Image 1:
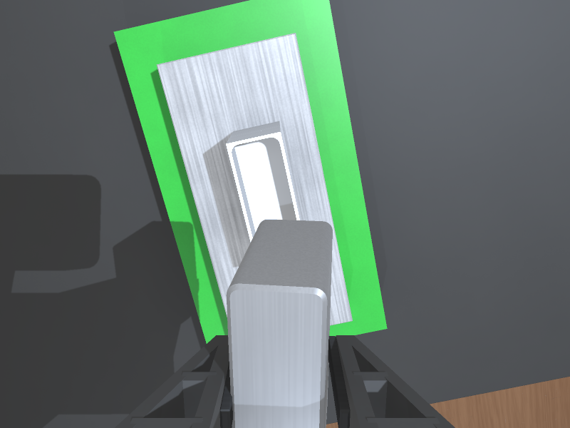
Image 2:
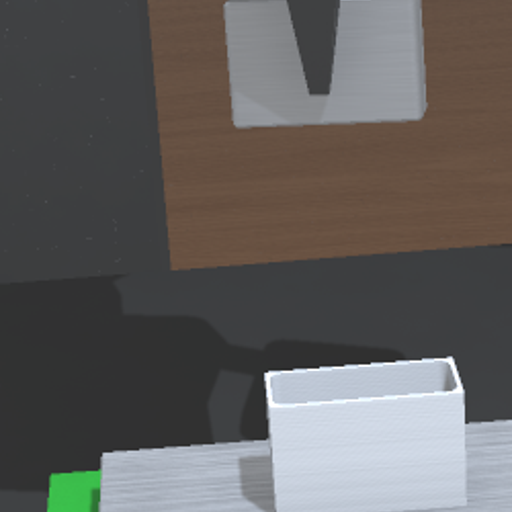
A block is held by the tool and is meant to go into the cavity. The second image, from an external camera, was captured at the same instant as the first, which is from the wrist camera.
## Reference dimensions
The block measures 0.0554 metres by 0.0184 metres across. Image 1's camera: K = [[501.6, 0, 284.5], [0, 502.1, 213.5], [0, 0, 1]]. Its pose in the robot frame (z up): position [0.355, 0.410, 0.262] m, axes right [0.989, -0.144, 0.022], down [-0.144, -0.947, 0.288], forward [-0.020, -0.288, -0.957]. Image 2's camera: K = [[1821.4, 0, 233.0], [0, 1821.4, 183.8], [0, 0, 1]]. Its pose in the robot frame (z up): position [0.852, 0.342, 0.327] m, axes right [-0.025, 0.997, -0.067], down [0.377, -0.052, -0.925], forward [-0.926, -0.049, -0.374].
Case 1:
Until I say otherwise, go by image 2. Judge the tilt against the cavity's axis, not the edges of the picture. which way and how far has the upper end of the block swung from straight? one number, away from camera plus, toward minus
+8.2°
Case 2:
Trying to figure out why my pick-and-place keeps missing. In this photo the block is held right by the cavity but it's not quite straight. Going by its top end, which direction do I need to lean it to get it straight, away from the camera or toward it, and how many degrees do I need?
Toward the camera, 8.2°
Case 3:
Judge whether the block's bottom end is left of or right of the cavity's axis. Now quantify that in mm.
left, 6 mm
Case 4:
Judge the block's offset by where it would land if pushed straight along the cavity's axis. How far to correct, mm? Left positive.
-6 mm
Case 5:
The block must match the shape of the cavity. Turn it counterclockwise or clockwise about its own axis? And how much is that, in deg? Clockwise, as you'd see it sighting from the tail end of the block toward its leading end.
counterclockwise, 12.2 degrees
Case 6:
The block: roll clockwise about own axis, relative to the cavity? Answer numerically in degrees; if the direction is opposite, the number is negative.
12.2
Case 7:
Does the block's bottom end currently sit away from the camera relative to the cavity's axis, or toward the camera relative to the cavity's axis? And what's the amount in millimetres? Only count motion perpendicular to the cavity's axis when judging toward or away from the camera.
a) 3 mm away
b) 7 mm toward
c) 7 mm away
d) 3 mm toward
b
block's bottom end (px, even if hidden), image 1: (295, 318)
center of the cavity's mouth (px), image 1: (269, 205)
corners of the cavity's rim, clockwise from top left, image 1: (229, 146), (278, 135), (305, 261), (260, 270)
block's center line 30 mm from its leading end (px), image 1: (280, 392)
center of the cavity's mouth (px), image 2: (362, 382)
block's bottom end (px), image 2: (330, 118)
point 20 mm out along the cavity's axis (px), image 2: (359, 325)
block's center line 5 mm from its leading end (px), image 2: (329, 101)
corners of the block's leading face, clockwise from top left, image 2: (245, 115), (424, 108), (419, 120), (235, 128)
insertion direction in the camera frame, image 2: [0.07, 0.92, 0.37]
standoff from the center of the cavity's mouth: 91 mm
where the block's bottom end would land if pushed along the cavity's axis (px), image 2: (344, 393)
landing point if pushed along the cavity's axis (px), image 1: (286, 216)
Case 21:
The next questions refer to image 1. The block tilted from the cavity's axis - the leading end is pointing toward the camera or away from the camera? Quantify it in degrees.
toward, 1.9 degrees
